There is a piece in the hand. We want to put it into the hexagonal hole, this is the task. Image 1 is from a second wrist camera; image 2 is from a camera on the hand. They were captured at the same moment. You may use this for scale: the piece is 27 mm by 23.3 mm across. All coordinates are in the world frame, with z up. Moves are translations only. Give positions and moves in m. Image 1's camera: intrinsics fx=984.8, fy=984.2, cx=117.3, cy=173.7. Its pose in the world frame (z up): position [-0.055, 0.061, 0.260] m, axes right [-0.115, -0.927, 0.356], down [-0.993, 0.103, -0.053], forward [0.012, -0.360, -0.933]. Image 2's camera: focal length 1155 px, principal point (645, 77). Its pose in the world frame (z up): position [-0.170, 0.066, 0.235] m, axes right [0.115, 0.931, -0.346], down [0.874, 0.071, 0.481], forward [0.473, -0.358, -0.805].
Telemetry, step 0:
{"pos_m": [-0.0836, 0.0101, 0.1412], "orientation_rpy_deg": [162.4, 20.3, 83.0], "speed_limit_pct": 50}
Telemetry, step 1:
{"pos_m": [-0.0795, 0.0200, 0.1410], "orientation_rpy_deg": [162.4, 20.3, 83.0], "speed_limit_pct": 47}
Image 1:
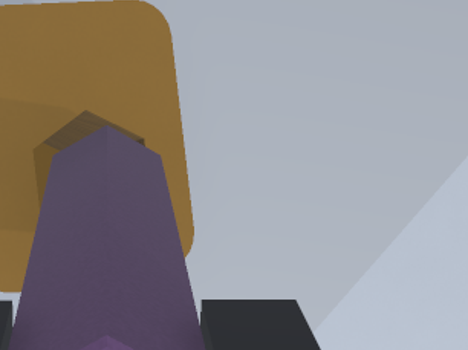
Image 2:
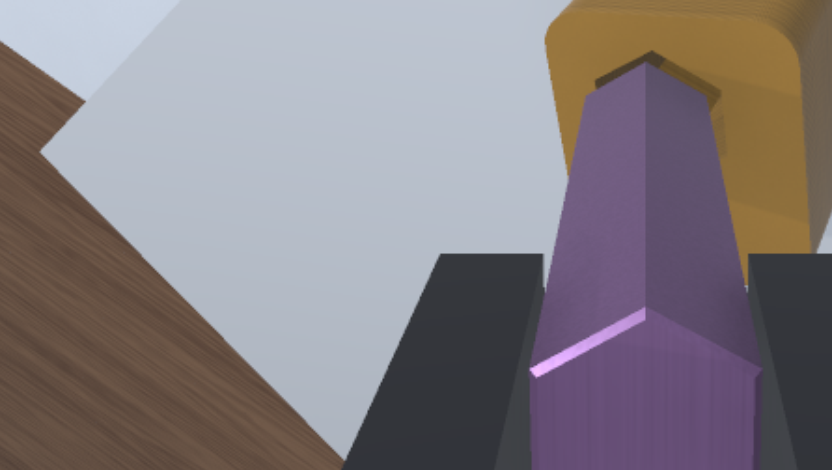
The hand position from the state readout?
[-0.0795, 0.0200, 0.1410]

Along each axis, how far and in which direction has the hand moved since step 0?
[0.0041, 0.0099, -0.0002]
